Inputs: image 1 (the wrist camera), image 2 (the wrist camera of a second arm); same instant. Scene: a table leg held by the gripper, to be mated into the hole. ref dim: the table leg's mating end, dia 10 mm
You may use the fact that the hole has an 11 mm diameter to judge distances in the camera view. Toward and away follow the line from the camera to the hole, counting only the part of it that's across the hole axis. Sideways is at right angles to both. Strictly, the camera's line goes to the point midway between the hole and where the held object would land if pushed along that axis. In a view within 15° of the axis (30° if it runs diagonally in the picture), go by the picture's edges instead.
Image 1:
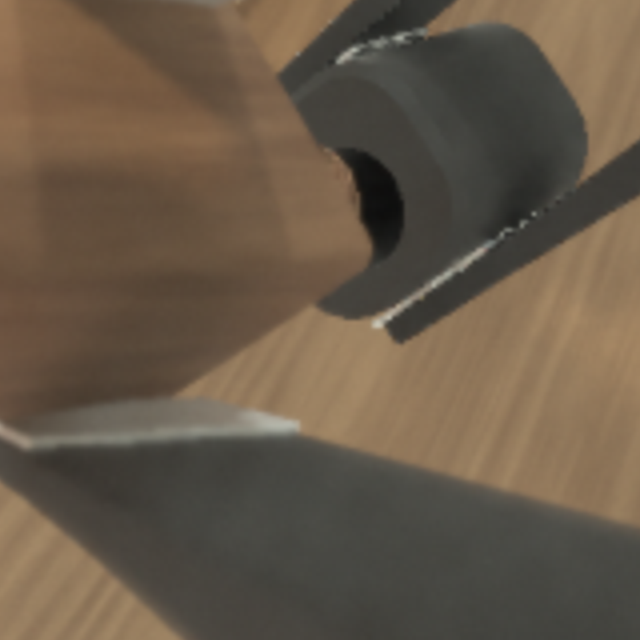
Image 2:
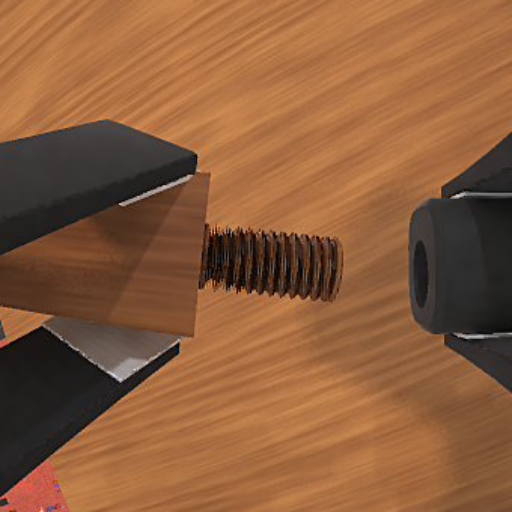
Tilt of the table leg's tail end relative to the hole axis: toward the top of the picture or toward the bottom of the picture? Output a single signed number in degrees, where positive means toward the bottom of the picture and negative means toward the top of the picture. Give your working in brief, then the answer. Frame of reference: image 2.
Leading end at (335, 270)
30 mm back along its center line: (130, 248)
If it were straight, that would be at (136, 273)
The difference has a component of 24.1 px toward the top of the picture
At about 6.79 px/mm, that's 24.1 / 6.79 = 3.5 mm
Its tail end leans asin(3.5 / 30) = 7° that way, so its leading end points toward the bottom of the picture
=> -7
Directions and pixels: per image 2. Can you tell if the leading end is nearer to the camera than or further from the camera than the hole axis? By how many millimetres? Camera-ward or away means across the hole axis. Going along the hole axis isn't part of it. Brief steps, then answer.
Image 2: leading end at (335, 270), hole at (420, 274)
Image 1: leading end at (305, 204), hole at (350, 209)
Let g be the gap along the axis, d the offset away from image 2's camera, and s the offset downward in image 2
s ≈ -0.9 mm
In image 2 it looks 12.6 mm out along the axis: 0.98 g + 0.22 d = 12.6
In image 1 it looks 3.2 mm out along the axis: 0.5 g + 0.85 d - 0.18 s = 3.2
Solving: g = 13.9 mm, d = -4.6 mm
=> nearer, 4.6 mm
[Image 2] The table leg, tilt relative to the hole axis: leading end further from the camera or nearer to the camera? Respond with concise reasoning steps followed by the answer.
If it were straight, the table leg would be seen about 86° from end-on
It's seen about 76° from end-on
Its tail end leans 86 - 76 = 10° nearer to the camera, so its leading end points further from the camera
=> further
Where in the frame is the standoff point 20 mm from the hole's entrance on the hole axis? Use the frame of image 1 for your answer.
(236, 260)
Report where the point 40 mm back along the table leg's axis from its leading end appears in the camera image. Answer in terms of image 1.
(20, 209)
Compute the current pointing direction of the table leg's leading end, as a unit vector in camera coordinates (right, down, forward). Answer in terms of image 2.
[0.98, 0.10, 0.16]
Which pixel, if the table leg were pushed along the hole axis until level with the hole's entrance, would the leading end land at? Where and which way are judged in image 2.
(426, 268)
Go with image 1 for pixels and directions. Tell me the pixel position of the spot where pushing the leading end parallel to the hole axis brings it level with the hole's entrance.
(380, 172)
